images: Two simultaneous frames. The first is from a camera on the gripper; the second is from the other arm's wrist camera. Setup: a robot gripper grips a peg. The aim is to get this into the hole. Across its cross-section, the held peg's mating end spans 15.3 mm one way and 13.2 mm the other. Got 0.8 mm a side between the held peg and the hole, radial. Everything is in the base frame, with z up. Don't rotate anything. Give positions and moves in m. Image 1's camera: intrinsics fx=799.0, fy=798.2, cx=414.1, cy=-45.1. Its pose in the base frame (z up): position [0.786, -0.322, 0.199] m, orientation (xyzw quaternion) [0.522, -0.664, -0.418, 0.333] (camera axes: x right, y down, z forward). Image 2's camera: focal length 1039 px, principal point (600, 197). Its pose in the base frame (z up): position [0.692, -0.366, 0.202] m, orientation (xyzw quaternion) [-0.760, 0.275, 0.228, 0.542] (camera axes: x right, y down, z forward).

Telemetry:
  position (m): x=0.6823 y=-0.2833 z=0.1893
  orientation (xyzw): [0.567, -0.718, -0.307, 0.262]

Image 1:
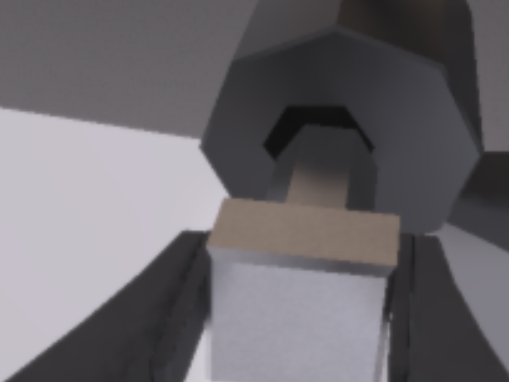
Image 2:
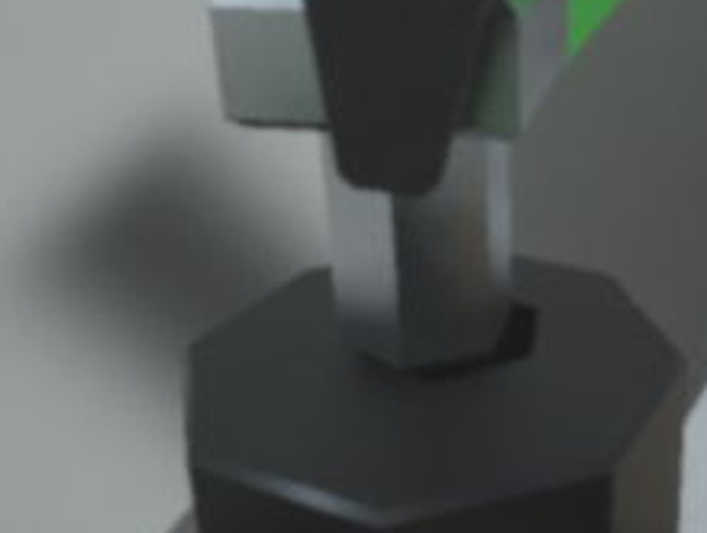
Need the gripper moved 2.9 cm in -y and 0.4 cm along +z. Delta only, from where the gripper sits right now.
x=0.0000 y=-0.0290 z=0.0040
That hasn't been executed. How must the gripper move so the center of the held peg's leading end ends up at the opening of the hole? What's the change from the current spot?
x=0.0010 y=0.0013 z=-0.0021
